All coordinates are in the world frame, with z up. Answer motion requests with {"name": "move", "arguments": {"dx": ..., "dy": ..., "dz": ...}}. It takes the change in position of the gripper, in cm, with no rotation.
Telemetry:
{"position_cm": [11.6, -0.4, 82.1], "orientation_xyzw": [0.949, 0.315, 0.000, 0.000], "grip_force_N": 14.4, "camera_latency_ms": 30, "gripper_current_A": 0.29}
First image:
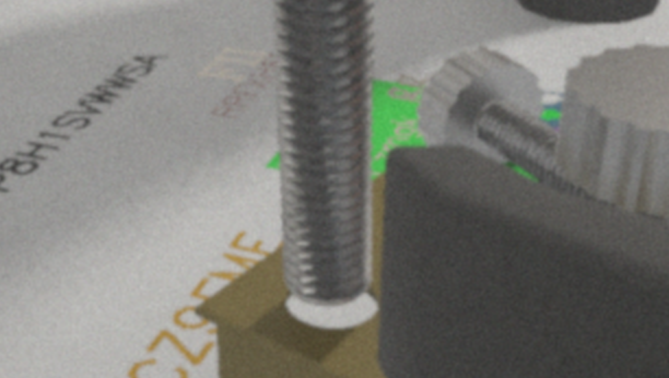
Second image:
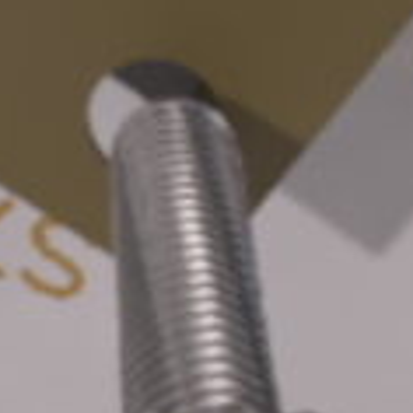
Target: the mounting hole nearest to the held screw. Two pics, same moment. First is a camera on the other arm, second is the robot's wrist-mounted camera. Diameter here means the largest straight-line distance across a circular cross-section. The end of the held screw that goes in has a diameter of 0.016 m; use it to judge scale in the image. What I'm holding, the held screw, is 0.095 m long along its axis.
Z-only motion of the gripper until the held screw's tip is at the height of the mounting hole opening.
{"name": "move", "arguments": {"dx": 0.0, "dy": 0.0, "dz": -0.6}}

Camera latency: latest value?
30 ms
